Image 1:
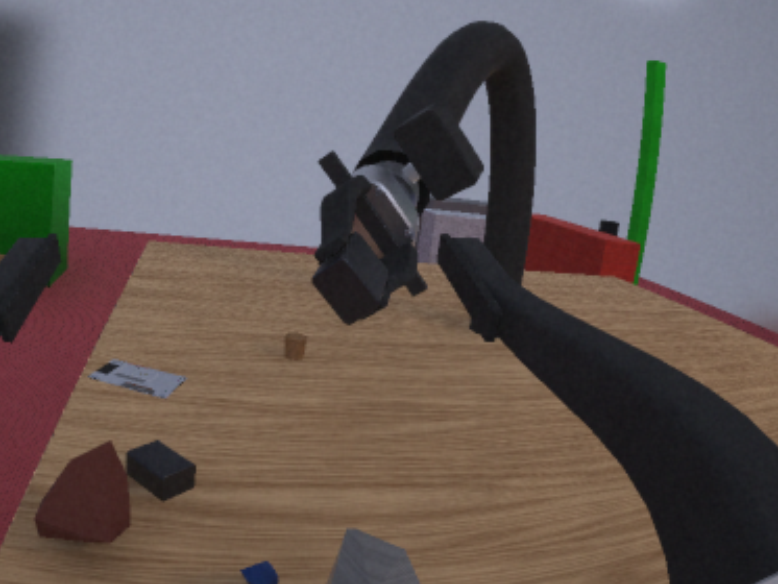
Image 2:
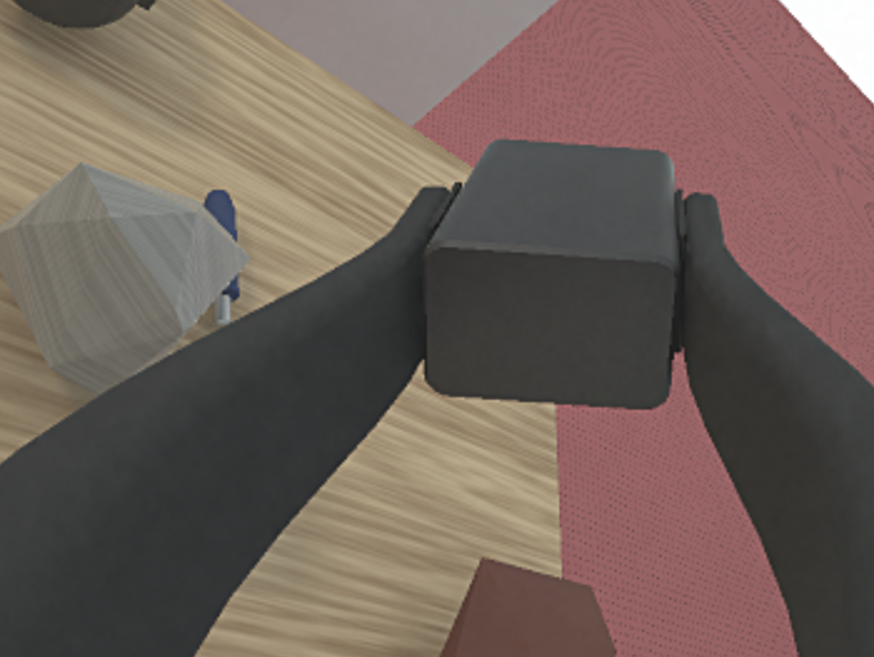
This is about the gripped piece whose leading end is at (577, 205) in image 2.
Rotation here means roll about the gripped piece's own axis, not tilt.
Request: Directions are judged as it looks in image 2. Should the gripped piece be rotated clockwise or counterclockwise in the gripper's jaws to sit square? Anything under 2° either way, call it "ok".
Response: counterclockwise

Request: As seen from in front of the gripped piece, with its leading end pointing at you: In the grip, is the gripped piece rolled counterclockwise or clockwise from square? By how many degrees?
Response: counterclockwise, 3°

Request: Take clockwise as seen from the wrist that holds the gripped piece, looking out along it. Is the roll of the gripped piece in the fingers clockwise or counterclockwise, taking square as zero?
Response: clockwise
